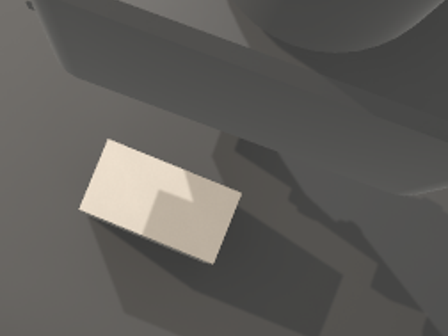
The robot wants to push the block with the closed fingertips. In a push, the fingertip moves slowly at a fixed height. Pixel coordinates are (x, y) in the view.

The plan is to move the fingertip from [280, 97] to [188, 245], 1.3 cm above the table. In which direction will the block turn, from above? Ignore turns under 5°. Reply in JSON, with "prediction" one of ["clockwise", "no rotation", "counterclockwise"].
{"prediction": "clockwise"}
